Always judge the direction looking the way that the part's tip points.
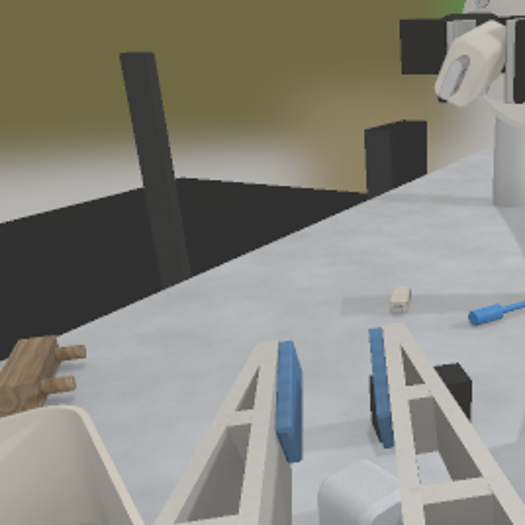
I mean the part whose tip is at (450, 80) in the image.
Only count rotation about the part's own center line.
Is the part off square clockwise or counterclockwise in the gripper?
counterclockwise
